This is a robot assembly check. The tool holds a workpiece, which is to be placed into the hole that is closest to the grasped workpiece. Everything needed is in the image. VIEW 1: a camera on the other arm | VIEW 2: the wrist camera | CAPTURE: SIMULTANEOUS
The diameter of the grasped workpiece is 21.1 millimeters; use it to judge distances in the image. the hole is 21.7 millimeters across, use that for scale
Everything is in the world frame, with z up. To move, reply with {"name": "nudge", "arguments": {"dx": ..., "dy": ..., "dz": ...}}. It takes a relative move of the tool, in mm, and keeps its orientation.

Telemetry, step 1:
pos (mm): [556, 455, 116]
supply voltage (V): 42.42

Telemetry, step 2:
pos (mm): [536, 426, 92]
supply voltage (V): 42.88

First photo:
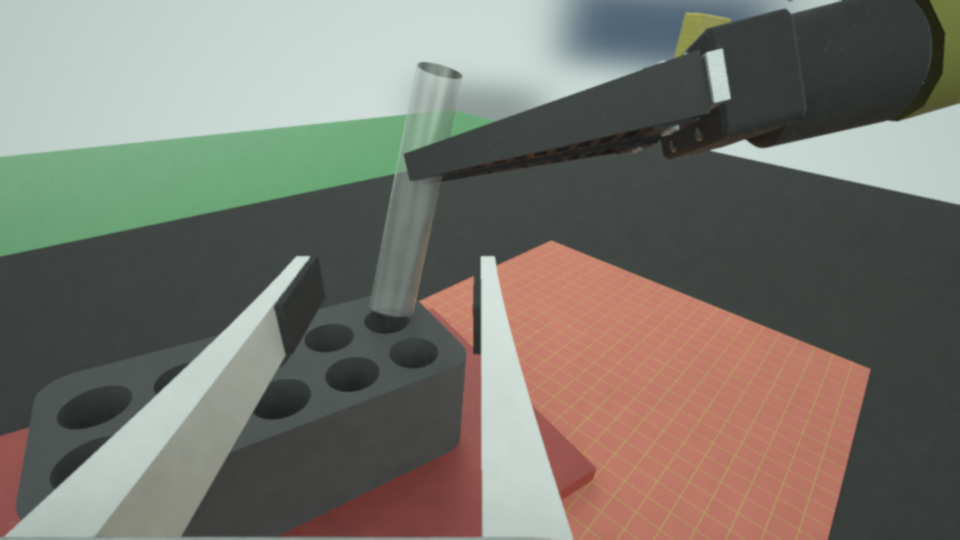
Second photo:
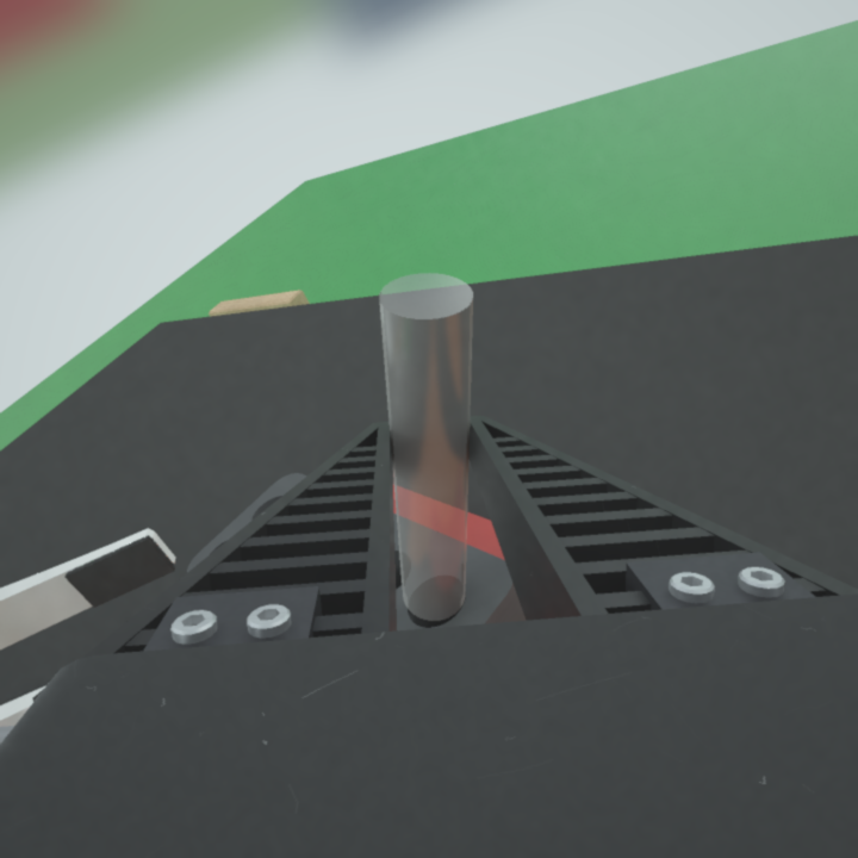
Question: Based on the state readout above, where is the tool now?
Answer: [536, 426, 92]

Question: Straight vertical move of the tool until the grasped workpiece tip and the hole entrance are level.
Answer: {"name": "nudge", "arguments": {"dx": 0, "dy": 0, "dz": -5}}

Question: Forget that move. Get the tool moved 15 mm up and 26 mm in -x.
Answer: {"name": "nudge", "arguments": {"dx": -26, "dy": 0, "dz": 15}}
